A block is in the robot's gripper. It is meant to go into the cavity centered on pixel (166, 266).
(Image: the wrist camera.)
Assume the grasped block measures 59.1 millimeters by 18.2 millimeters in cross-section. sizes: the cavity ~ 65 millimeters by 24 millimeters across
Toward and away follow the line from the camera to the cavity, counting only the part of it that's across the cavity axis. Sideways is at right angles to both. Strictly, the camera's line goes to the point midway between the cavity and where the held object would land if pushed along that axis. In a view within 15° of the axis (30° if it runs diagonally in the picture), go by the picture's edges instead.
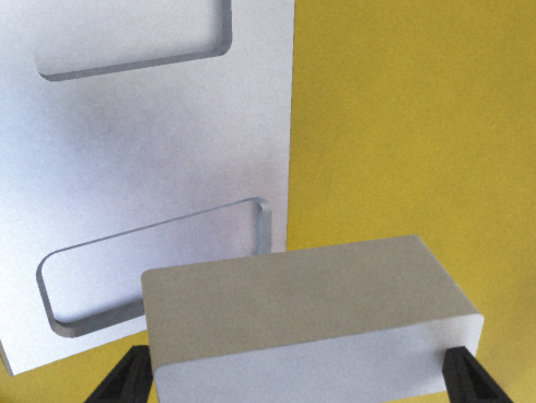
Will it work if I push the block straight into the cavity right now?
Not yet. Swing the block's back end 14° to the right and 13° further from the camera, pivoting on its leading end. Shift the block 0.0176 m to the left and 0.0152 m further from the camera. Then guide it straight in.
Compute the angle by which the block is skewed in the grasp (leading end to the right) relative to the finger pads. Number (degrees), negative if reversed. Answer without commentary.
-14
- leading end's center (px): (286, 288)
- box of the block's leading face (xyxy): [138, 232, 421, 342]
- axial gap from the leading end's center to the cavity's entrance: 0.0510 m
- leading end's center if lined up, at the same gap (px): (259, 374)
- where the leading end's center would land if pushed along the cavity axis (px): (182, 187)
